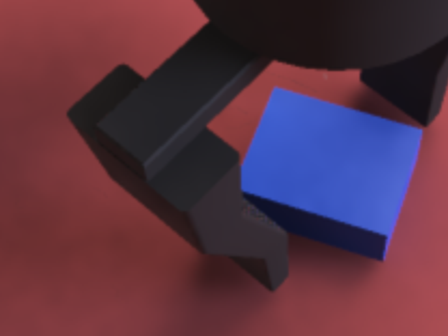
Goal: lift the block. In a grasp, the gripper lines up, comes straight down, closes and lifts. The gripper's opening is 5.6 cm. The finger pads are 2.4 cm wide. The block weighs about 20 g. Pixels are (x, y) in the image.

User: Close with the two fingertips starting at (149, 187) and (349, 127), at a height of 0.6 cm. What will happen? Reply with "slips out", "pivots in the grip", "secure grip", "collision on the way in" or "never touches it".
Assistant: collision on the way in
